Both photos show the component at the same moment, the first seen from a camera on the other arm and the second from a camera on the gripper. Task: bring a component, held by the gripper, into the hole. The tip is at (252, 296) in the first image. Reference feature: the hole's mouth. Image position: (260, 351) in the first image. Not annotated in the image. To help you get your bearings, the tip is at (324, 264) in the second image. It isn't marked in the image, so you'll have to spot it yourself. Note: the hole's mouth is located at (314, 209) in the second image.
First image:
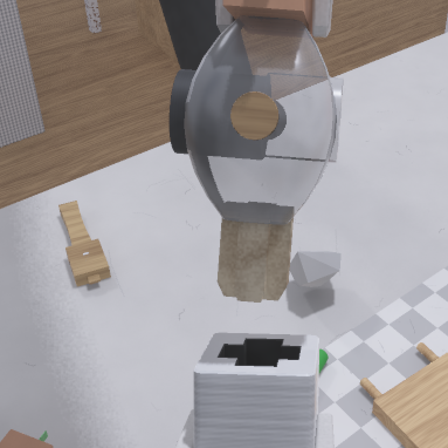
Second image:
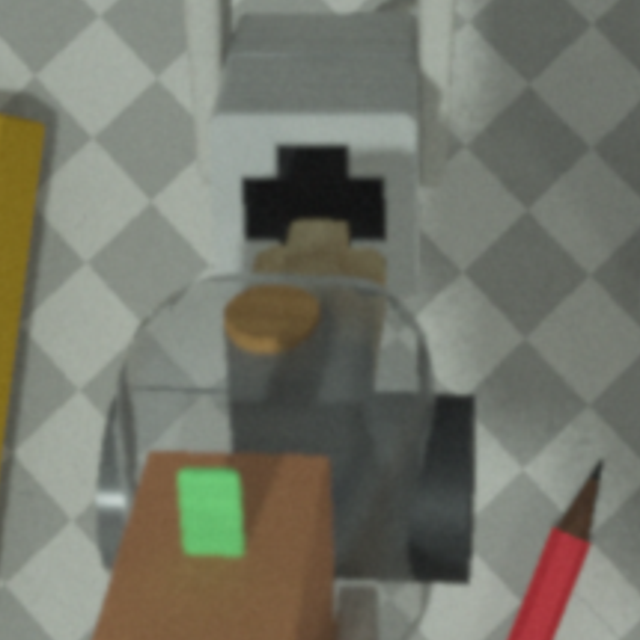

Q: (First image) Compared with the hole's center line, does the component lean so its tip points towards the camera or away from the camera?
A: towards

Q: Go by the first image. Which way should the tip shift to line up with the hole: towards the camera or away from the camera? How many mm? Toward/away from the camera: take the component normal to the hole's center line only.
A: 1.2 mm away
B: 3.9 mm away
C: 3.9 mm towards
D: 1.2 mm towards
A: D

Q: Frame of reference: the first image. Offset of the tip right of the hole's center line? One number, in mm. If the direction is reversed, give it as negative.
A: -1.9

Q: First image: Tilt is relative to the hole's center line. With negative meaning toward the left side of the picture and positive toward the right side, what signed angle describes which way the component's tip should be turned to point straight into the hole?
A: +4°
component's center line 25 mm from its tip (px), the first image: (260, 183)
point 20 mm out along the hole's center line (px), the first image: (261, 263)
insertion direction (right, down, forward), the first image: [-0.02, 0.99, 0.12]
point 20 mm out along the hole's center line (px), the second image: (303, 289)
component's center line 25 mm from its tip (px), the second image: (297, 394)
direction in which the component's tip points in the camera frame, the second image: [0.08, -0.42, 0.90]
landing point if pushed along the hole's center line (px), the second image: (330, 216)
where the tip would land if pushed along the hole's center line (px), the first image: (252, 349)

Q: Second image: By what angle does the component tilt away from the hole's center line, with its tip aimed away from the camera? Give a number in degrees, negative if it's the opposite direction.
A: -5
